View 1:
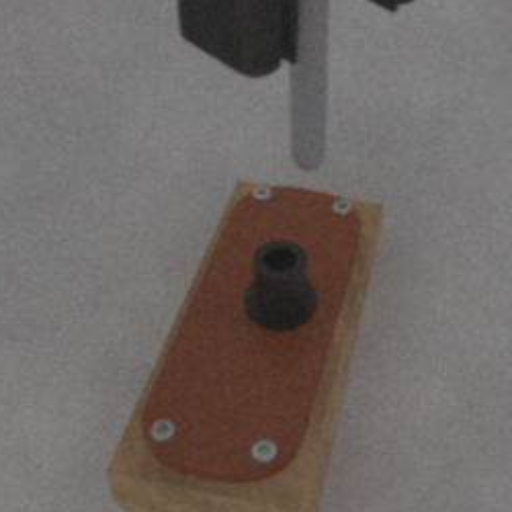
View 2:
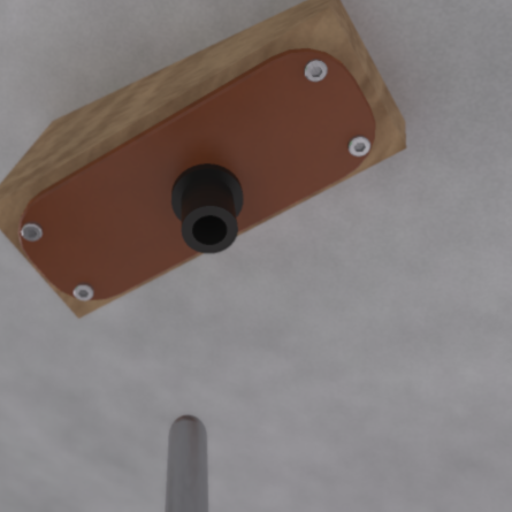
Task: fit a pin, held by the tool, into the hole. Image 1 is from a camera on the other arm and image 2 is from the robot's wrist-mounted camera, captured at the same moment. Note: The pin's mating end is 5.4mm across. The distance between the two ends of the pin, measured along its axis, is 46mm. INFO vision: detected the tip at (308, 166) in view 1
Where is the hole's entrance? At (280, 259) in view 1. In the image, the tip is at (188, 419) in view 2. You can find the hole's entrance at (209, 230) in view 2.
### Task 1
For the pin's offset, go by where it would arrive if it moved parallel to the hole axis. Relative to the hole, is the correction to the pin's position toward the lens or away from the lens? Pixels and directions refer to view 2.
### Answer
Toward the lens
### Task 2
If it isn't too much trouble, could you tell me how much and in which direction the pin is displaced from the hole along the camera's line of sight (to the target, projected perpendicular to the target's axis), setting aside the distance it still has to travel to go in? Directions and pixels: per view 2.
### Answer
10.8 mm away from the camera
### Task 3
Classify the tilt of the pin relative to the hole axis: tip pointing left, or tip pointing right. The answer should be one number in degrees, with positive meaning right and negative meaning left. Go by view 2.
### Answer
1
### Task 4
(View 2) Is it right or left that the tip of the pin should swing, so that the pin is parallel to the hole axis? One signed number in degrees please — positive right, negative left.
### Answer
-1
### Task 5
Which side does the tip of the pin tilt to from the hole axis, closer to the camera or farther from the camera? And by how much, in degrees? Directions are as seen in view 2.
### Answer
0°
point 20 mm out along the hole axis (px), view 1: (279, 174)
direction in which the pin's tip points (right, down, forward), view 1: [-0.02, 0.65, 0.76]
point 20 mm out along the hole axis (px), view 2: (215, 306)
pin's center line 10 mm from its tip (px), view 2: (187, 488)
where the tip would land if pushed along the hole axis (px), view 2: (186, 279)
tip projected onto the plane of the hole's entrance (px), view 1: (305, 301)
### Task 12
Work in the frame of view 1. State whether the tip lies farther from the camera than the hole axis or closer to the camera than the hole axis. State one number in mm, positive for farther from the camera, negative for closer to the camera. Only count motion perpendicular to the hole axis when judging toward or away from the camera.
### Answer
-10.9
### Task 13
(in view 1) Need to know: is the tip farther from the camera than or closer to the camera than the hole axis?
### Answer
closer
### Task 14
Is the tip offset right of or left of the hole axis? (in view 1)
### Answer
right
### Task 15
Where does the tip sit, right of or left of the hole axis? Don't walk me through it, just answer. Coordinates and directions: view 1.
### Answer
right
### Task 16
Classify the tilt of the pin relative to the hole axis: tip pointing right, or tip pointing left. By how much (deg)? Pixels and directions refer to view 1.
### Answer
right, 1°
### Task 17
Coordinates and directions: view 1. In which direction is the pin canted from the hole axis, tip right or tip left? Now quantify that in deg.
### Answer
right, 1°
